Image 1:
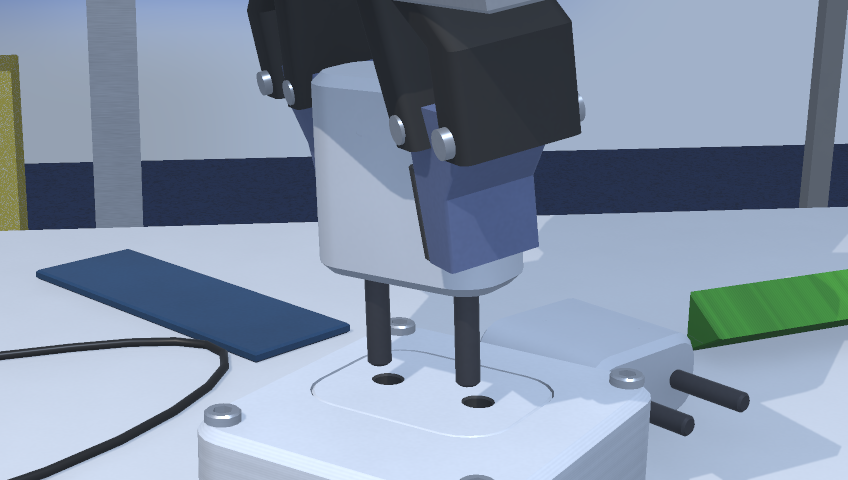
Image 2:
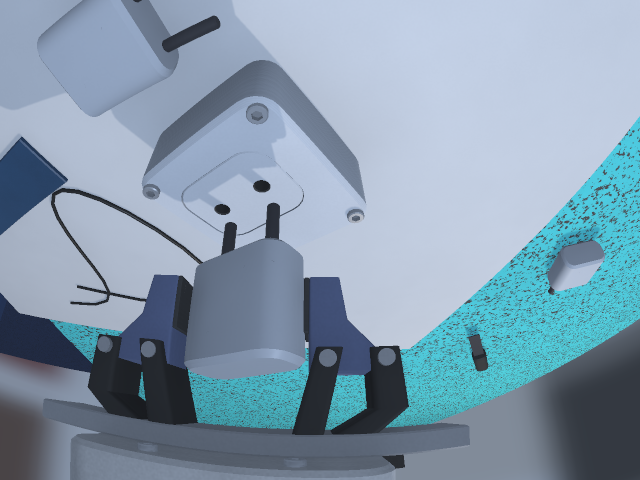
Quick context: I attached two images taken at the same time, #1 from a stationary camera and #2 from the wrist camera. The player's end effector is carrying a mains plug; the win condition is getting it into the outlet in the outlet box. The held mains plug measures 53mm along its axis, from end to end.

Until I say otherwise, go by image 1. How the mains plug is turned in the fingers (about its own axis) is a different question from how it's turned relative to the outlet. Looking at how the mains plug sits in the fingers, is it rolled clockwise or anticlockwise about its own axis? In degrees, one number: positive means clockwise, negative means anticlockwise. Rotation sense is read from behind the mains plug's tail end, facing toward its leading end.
-30
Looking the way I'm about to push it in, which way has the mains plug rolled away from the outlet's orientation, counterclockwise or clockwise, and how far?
Clockwise, 3°.
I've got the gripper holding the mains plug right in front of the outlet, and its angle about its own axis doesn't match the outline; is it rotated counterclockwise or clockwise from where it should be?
It's rotated 3° clockwise from where it should be.
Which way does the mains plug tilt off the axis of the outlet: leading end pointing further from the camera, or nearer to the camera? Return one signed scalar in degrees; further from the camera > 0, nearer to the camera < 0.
0
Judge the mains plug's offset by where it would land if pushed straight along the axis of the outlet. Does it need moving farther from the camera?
Yes.
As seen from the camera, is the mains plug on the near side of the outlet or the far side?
near
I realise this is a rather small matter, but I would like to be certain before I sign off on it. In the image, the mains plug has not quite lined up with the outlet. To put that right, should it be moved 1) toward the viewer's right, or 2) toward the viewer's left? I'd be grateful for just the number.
1
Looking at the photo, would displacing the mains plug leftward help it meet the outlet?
No
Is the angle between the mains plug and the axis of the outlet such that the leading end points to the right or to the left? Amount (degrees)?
right, 3°
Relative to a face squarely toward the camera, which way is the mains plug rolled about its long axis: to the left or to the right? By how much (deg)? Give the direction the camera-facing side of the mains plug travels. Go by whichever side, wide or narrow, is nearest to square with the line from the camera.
left, 36°
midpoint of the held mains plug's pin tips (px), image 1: (423, 373)
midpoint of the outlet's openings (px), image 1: (432, 390)
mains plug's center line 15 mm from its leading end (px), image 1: (420, 292)
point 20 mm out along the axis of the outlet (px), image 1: (434, 284)
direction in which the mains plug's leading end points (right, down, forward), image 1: [0.03, 0.96, 0.28]
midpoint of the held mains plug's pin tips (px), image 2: (251, 215)
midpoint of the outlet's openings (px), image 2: (241, 198)
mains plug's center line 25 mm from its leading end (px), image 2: (246, 279)
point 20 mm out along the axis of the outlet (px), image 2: (235, 244)
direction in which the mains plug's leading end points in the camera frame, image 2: [-0.04, -0.83, 0.56]
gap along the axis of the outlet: 5.1 mm
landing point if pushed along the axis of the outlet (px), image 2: (252, 204)
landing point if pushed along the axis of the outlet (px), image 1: (422, 399)
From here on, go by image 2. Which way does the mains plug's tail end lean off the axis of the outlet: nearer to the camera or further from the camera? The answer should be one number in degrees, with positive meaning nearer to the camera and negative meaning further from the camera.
-3
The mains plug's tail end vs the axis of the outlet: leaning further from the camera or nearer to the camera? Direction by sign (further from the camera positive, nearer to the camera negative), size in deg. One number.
3
